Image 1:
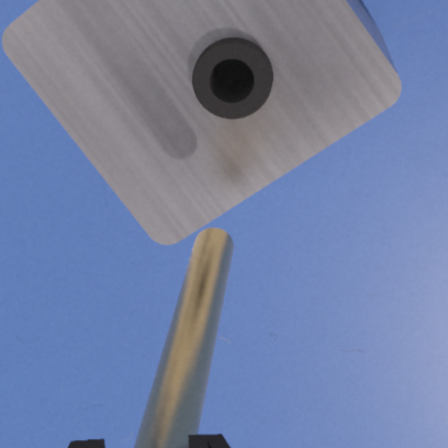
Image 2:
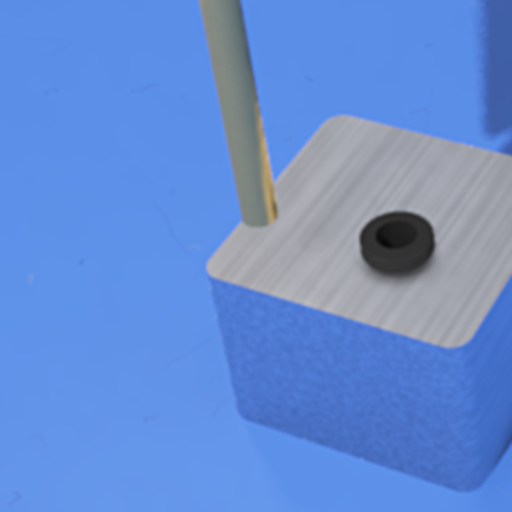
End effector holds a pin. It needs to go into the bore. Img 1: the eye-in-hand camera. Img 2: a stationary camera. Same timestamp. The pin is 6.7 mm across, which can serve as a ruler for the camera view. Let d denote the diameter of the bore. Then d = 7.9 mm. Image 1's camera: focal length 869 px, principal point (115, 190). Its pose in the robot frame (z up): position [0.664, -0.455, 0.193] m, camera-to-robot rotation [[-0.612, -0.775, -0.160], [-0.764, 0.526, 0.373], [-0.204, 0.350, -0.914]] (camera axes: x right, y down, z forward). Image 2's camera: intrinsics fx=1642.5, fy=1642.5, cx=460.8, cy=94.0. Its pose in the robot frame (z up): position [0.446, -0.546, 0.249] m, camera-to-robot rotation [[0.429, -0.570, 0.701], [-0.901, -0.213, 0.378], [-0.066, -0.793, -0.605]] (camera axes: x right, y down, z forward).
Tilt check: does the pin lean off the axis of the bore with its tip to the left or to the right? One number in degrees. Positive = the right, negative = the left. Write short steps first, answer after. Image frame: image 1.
Tip at (214, 245)
50 mm back along its center line: (171, 420)
If it were straight, that would be at (171, 420)
The difference has a component of 0.0 px to the left
At about 8.59 px/mm, that's 0.0 / 8.59 = 0.0 mm
Its rear end leans asin(0.0 / 50) = 0° that way
=> 0
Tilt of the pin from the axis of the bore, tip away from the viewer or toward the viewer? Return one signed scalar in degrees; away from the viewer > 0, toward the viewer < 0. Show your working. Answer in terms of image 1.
If it were straight, the pin would be seen about 25° from end-on
It's seen about 25° from end-on
Its rear end leans 25 - 25 = 0°
=> 0
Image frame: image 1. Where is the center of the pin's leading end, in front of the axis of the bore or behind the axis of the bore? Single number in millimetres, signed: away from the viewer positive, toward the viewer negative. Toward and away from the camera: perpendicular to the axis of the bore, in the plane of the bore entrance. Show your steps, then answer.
Image 1: tip at (214, 245), bore at (231, 81)
Image 2: tip at (259, 214), bore at (396, 234)
Let g be the gap along the axis, d the offset away from image 1's camera, and s the offset to the right in image 1
s ≈ 4.8 mm
In image 1 it looks 27.1 mm out along the axis: 0.25 g + 0.97 d - 0.06 s = 27.1
In image 2 it looks 6.4 mm out along the axis: 0.74 g - 0.08 d - 0.66 s = 6.4
Solving: g = 15.5 mm, d = 24.2 mm
=> 24.2
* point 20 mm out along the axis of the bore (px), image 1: (221, 111)
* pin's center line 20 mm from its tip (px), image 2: (243, 126)
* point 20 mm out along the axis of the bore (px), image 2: (386, 152)
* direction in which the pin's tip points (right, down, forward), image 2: [0.07, 0.79, 0.61]
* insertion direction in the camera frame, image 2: [0.07, 0.79, 0.61]
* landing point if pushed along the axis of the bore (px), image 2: (271, 278)
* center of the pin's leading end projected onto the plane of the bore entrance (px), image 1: (222, 211)
